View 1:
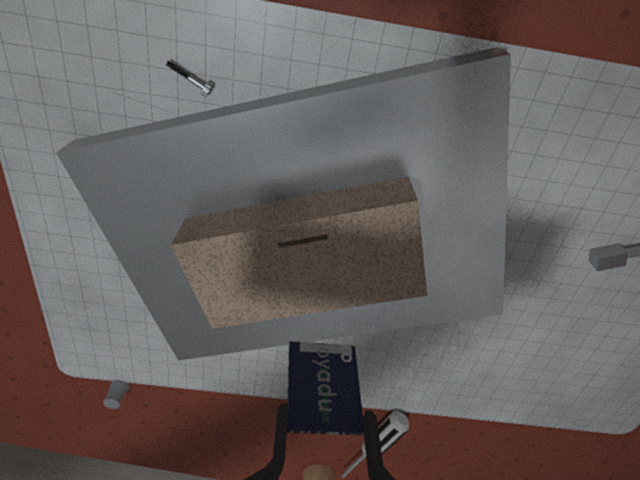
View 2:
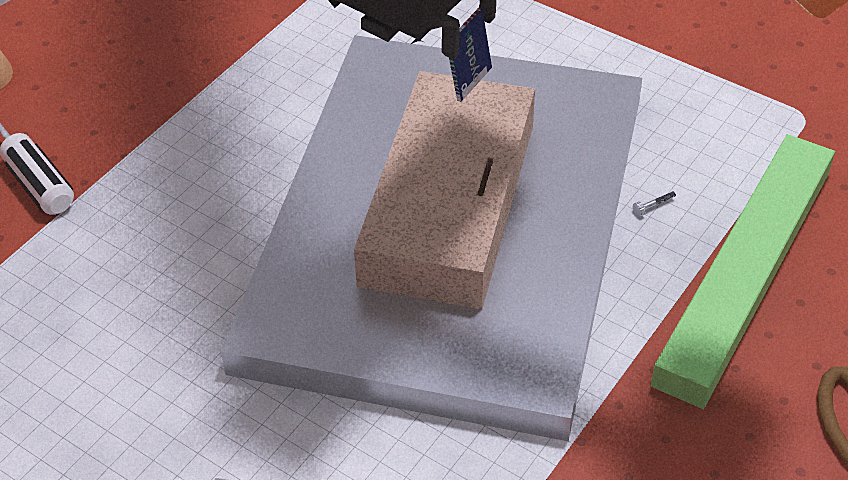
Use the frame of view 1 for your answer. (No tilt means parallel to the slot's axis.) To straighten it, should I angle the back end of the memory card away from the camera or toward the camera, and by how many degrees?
Toward the camera, 8 degrees
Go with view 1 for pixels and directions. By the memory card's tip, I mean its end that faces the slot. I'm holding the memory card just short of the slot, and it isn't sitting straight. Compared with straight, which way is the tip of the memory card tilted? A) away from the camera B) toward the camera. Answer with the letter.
B
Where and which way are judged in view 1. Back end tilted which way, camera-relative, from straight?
Away from the camera.
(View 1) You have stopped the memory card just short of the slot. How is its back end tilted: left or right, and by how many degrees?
Right, 3°
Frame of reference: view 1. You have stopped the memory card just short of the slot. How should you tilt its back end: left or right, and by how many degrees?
Left, 3°
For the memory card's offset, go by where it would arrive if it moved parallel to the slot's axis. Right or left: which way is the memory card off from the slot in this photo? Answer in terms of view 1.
It's off to the right.
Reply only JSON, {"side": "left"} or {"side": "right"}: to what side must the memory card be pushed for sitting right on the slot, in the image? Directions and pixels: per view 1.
{"side": "left"}
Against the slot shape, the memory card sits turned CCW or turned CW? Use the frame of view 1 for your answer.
CW
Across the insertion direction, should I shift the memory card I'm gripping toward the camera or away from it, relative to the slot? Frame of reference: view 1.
I should shift it toward the camera.
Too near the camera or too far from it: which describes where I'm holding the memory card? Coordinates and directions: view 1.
Too far from it.
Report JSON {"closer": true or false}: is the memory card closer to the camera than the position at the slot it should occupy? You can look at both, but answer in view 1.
{"closer": false}
